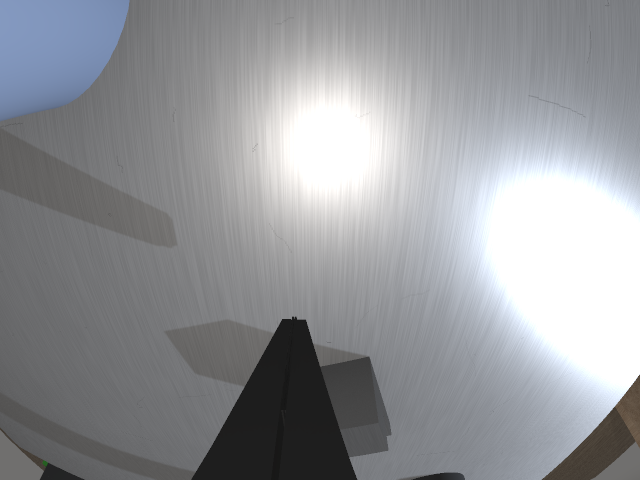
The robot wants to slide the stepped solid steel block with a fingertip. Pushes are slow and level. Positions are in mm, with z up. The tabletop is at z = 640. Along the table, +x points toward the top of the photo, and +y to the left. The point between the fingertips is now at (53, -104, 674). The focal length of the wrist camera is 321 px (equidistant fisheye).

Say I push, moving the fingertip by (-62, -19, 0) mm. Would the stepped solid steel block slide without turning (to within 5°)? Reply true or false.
true

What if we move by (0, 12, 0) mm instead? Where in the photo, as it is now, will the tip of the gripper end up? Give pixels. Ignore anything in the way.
(264, 330)
